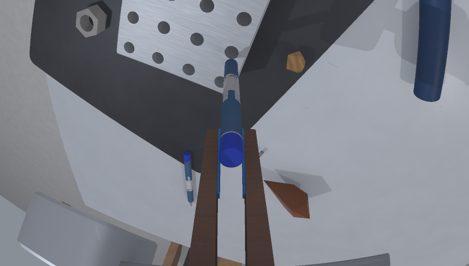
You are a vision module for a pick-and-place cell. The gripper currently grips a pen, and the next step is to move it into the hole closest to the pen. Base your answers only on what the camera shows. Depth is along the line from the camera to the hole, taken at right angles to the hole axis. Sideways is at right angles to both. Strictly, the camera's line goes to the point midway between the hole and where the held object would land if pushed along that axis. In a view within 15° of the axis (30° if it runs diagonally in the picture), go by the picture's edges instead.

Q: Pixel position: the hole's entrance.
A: (231, 52)
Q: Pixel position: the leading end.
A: (231, 57)
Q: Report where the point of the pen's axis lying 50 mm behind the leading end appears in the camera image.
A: (231, 80)
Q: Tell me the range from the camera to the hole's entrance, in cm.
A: 22.2 cm
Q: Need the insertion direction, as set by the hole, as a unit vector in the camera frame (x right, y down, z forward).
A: [0.21, -0.62, 0.75]
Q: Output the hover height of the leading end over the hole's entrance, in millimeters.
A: 0 mm
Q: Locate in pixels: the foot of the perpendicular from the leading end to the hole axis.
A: (231, 52)
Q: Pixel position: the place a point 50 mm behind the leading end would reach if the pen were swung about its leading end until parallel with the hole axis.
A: (215, 87)
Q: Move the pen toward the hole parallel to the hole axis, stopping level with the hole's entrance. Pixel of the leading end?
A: (231, 57)
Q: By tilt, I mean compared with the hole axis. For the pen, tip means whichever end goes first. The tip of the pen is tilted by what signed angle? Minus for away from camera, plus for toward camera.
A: -11.6°
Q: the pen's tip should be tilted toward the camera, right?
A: yes
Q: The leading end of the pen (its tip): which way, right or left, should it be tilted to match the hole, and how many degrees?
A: Right, 8.0°
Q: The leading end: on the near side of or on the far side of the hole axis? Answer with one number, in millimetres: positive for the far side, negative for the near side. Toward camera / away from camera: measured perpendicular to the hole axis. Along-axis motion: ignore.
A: 4
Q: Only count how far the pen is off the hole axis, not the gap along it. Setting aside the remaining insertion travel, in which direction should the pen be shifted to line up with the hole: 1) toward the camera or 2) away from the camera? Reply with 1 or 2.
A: 1
